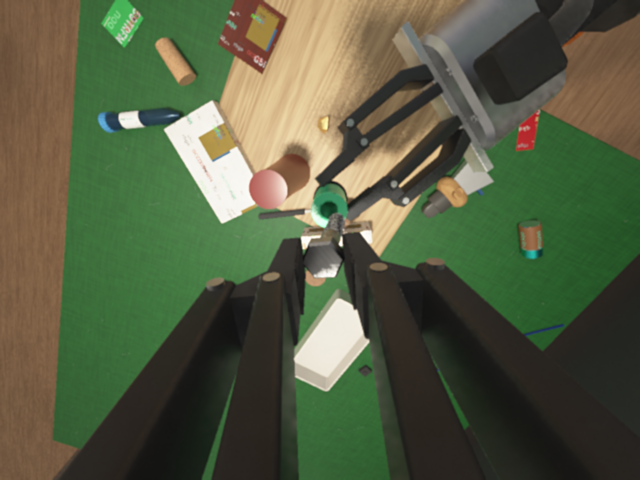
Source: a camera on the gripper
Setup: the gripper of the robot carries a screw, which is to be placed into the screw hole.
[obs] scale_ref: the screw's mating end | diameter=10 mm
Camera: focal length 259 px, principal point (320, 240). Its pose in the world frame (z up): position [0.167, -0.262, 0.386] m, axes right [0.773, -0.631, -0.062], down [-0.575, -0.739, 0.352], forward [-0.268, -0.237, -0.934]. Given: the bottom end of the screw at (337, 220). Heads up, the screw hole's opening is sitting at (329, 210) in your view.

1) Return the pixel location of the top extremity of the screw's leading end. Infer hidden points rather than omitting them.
(337, 213)
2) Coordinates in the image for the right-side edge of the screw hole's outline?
(338, 210)
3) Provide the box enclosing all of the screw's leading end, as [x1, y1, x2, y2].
[329, 213, 345, 228]
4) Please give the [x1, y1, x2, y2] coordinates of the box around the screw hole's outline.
[319, 201, 338, 219]
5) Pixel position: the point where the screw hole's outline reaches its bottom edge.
(328, 219)
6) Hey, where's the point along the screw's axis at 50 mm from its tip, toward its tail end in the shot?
(324, 255)
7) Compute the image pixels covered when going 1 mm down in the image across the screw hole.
1.5
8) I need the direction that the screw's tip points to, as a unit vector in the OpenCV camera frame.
[0.17, -0.35, 0.92]
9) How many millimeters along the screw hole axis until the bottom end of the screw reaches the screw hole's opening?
Unclear from nearly end-on: probably 0 to 14 mm. A side view would help.
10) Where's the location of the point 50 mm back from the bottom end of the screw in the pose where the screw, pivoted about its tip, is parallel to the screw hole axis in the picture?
(337, 255)
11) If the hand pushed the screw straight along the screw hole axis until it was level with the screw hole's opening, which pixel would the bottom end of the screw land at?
(337, 215)
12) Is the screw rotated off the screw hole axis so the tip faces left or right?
right
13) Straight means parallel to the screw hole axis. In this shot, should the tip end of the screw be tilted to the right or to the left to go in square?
It should be tilted to the left.
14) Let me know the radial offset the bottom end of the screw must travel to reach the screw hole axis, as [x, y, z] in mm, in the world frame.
[-1.9, 5.8, 0.0]
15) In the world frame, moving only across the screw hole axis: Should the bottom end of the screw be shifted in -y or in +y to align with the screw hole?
+y
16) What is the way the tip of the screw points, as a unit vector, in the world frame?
[0.08, -0.06, -0.99]
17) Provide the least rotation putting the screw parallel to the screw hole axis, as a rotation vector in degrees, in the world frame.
[4, 5, 0]
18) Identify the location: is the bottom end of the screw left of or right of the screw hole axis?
right
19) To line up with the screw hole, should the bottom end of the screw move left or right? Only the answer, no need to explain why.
left
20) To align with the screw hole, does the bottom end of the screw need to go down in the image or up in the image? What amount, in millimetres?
up, 3 mm
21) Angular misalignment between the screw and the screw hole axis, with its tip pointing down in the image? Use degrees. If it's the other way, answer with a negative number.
-0.3
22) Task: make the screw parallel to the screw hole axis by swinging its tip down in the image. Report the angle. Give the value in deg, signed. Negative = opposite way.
0.3
